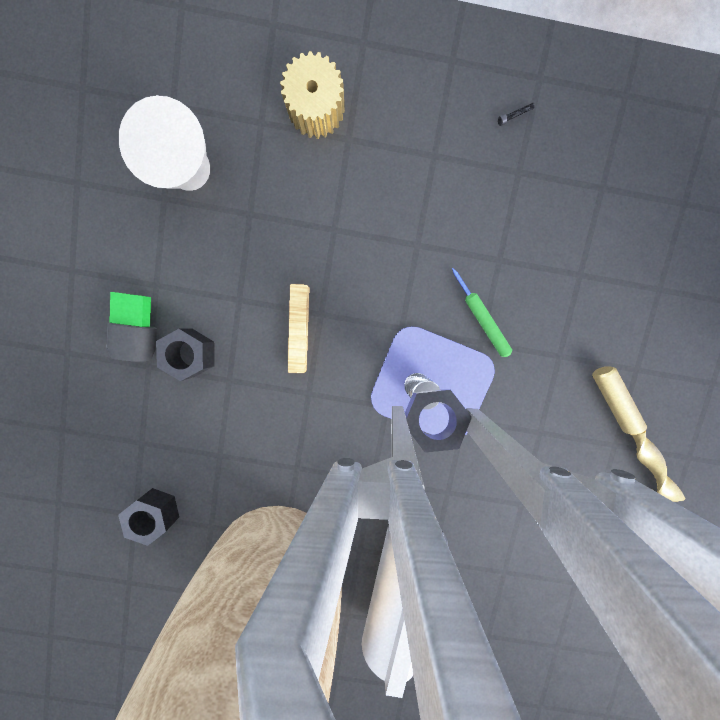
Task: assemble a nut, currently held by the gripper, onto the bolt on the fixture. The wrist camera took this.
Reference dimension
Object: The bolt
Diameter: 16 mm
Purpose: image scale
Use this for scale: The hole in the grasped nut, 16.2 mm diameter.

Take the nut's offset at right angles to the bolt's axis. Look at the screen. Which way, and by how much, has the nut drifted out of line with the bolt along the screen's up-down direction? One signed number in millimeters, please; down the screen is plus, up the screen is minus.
+8.1 mm
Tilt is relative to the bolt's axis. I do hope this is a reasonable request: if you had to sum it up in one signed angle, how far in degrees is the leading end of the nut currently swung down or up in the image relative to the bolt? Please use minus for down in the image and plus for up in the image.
-11.6°
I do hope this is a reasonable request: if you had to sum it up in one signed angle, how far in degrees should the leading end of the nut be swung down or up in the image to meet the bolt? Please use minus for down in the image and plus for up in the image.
+11.6°
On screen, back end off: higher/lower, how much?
Higher, 11.6°
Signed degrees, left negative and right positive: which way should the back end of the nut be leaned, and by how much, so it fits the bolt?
+3.7°
